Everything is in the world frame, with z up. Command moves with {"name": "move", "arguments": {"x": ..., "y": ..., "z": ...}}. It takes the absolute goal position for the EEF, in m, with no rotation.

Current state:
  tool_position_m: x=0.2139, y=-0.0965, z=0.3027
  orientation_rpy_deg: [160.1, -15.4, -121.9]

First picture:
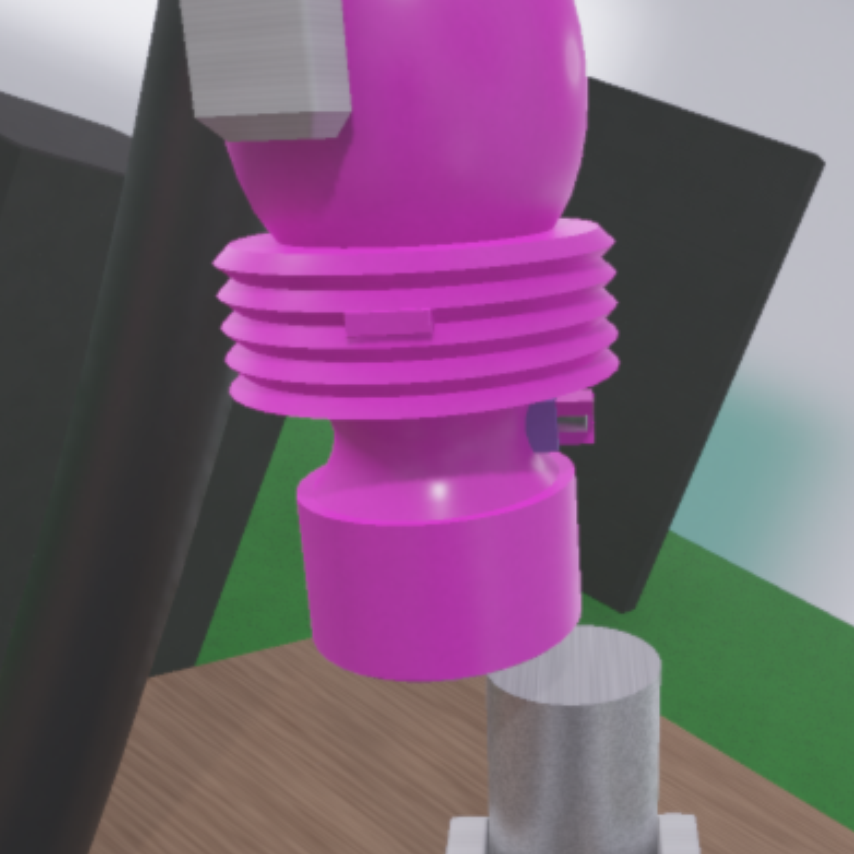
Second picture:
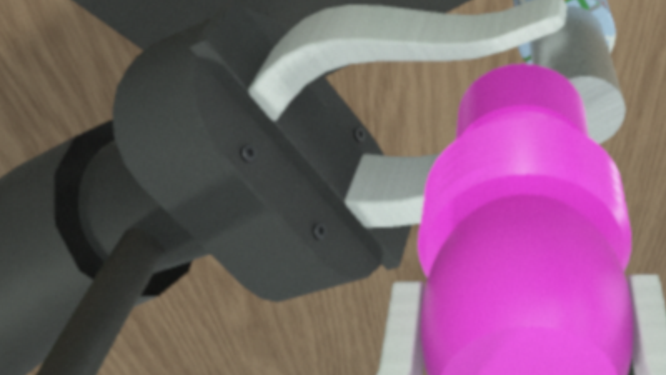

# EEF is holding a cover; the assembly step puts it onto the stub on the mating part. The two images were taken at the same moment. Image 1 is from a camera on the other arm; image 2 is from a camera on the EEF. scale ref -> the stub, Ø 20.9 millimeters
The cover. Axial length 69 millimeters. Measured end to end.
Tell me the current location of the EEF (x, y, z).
x=0.2139, y=-0.0965, z=0.3027
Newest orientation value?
[160.1, -15.4, -121.9]
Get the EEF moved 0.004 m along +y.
{"name": "move", "arguments": {"x": 0.2139, "y": -0.0925, "z": 0.3027}}
